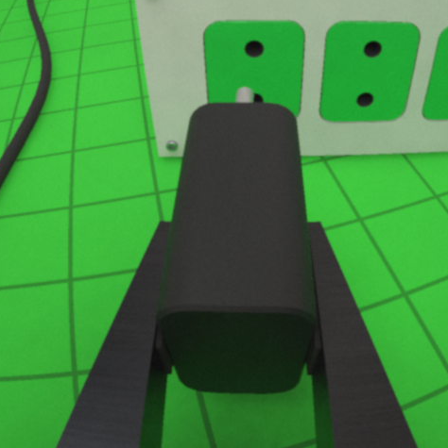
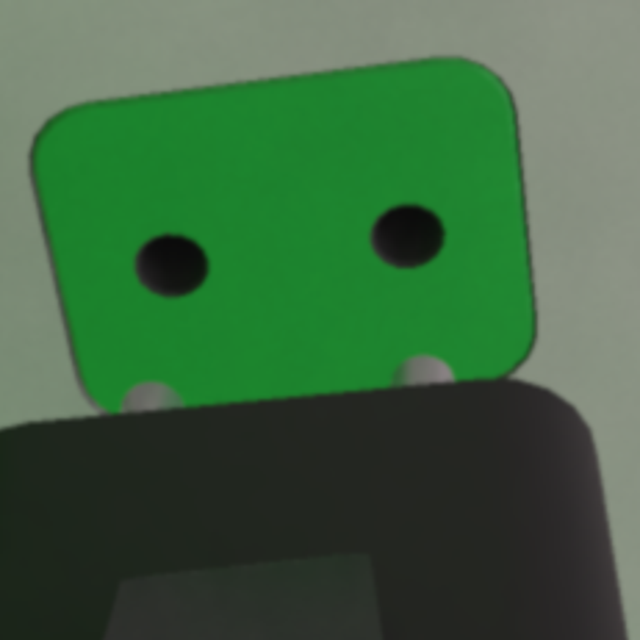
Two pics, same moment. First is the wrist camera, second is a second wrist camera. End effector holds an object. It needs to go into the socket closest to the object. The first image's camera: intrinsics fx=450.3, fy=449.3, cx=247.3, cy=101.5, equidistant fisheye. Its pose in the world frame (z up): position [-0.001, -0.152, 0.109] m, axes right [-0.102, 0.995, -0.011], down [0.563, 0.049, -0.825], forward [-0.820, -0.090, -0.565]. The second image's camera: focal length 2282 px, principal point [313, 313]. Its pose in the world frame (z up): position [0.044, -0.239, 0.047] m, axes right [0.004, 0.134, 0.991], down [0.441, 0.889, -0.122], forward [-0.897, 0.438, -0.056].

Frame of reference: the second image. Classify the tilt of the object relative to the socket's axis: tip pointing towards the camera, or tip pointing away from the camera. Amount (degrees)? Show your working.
If it were straight, the object would be seen about 34° from end-on
It's seen about 33° from end-on
Its back end leans 34 - 33 = 1° towards the camera, so its tip points away from the camera
So: away, 1°
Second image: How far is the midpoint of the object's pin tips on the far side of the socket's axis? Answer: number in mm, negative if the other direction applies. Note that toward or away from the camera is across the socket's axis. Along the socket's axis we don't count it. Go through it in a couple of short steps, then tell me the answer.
The second image: tip at [287, 391], socket at [289, 251]
The first image: tip at [245, 122], socket at [254, 75]
Let g be the gap along the axis, d the offset away from the second image's camera, and s the offset to the right in the second image
s ≈ -0.3 mm
In the second image it looks 9.8 mm out along the axis: 0.51 g + 0.86 d = 9.8
In the first image it looks -2.8 mm across the axis (right is positive): 0.99 d + 0.14 s = -2.8
Solving: g = 23.9 mm, d = -2.8 mm
So: -2.8
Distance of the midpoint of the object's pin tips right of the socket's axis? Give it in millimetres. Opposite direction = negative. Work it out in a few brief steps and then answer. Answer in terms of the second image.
Tip at [287, 391], socket at [289, 251]
Gap along the axis ≈ 24.1 mm
Pushed straight in, it lands at [284, 221]
Its miss has a component of 4.0 px left
Scale that way ≈ 12.59 px/mm
Offset = 4.0 / 12.59 = 0.3 mm
So: -0.3
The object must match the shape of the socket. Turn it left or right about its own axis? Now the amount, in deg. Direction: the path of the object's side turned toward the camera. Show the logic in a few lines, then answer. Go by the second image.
Across its tip, its midline runs from [124, 407] to [451, 375]
Matched to the socket, that would run from [124, 408] to [451, 374]
So it's rolled about 1° right
So: left, 1°
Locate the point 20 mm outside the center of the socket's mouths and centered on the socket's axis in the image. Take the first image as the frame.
[255, 113]
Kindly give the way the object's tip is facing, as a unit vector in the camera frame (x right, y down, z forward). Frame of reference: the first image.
[0.02, -0.59, 0.81]
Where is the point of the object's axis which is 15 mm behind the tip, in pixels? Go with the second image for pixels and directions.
[282, 519]
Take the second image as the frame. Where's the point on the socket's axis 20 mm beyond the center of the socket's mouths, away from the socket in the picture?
[291, 391]
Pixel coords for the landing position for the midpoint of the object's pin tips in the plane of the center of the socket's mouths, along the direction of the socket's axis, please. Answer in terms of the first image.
[245, 75]
